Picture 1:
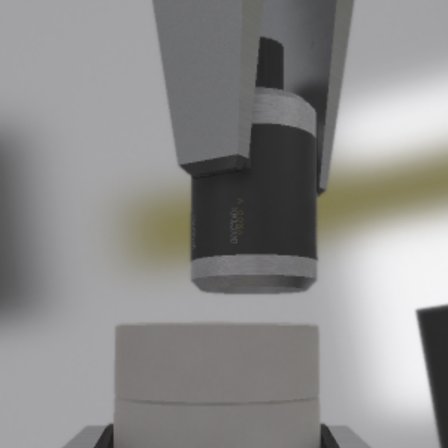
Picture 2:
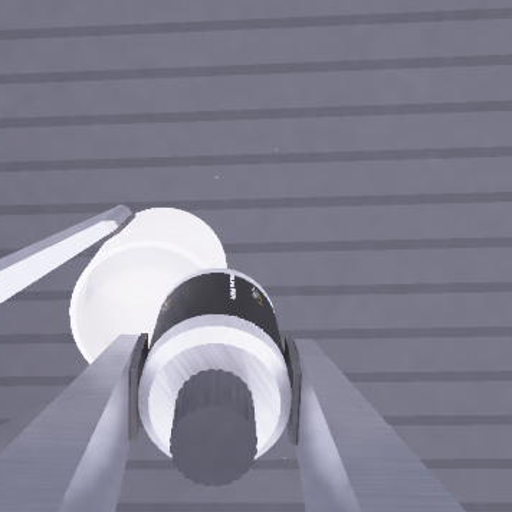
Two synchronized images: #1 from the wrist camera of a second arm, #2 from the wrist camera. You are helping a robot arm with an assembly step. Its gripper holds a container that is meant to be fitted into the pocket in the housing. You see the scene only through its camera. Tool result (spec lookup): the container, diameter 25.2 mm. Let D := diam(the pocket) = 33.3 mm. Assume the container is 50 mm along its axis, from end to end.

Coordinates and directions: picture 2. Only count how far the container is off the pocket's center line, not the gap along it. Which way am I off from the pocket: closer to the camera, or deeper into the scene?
Closer to the camera.
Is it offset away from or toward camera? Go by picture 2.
Toward
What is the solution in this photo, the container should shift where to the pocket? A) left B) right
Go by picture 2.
A
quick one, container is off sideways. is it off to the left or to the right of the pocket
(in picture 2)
to the right
